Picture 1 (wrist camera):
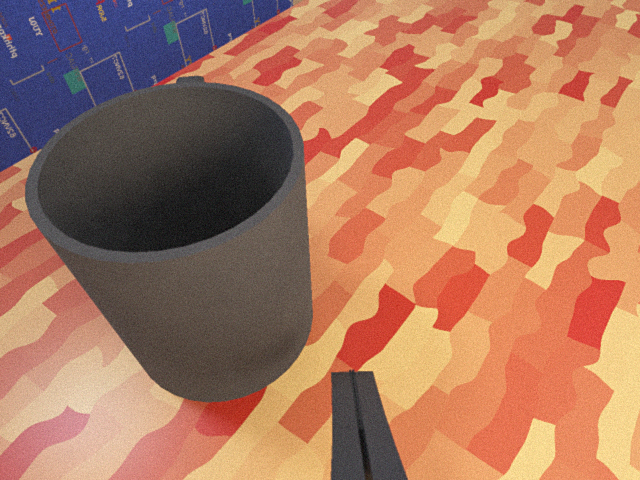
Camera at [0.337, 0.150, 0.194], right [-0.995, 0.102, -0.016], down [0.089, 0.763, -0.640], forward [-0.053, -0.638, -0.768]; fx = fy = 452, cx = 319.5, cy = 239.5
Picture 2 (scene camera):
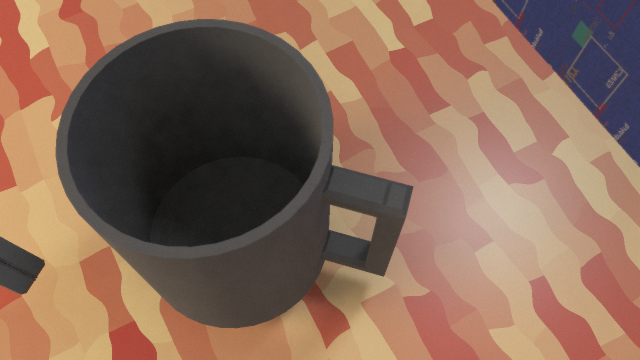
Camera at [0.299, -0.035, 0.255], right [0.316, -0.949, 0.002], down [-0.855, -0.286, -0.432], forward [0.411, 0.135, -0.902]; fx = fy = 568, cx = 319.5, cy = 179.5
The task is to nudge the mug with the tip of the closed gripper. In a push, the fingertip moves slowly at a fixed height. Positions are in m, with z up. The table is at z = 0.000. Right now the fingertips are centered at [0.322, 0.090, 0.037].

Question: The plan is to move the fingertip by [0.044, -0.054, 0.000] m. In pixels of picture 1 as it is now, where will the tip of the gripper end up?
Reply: [231, 279]

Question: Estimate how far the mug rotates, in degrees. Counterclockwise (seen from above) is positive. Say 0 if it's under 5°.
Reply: 0

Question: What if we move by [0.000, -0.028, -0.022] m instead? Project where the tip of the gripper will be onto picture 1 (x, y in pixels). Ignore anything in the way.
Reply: [340, 348]

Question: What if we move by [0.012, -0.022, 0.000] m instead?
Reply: [313, 338]
